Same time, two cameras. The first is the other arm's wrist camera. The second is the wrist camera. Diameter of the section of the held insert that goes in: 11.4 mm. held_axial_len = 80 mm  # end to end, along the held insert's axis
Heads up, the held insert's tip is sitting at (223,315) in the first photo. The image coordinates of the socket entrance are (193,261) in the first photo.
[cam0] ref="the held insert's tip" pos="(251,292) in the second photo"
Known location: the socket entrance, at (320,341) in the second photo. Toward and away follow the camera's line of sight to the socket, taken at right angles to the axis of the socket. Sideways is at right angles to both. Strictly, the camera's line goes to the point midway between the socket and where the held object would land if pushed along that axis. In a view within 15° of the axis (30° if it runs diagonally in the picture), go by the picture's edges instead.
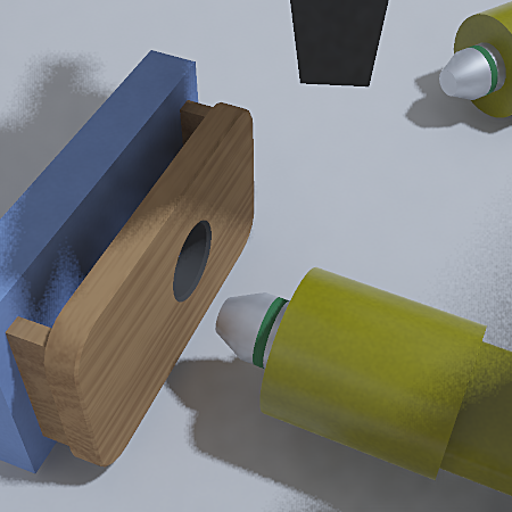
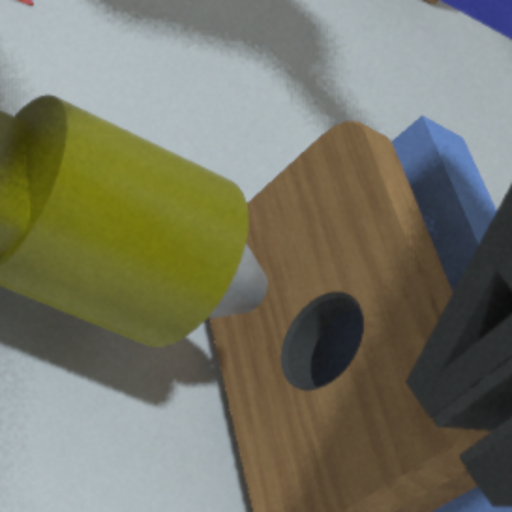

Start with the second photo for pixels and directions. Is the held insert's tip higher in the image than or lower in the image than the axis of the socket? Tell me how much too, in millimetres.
higher, 2.2 mm

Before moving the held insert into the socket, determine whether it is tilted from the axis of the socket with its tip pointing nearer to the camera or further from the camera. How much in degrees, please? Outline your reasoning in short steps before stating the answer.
If it were straight, the held insert would be seen about 53° from end-on
It's seen about 55° from end-on
Its rear end leans 55 - 53 = 2° further from the camera, so its tip points nearer to the camera
Answer: nearer, 2°

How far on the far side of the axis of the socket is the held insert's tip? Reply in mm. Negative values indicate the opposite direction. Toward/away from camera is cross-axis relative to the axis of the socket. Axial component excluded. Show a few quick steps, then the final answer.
The second photo: tip at (251,292), socket at (320,341)
The first photo: tip at (223,315), socket at (193,261)
Let g be the gap along the axis, d the offset away from the second photo's camera, and s the offset downward in the second photo
s ≈ -2.2 mm
In the second photo it looks 11.0 mm out along the axis: 0.76 g + 0.65 d + 0.01 s = 11.0
In the first photo it looks 6.7 mm across the axis (down is positive): 1.0 d + 0.04 s = 6.7
Solving: g = 8.7 mm, d = 6.8 mm
Answer: 6.8

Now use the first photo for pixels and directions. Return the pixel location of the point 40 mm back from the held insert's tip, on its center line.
(464,403)

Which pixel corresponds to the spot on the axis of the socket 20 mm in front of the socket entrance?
(305,297)

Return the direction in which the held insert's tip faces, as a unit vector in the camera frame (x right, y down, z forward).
[-0.93, -0.31, 0.22]

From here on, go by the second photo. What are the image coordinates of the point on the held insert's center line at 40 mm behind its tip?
(7,184)

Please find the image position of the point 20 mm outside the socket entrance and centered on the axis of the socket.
(207,291)

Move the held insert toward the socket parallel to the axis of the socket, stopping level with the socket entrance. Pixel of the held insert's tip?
(298,313)

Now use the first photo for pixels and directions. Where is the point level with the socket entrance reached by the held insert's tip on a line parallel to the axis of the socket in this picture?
(175,298)
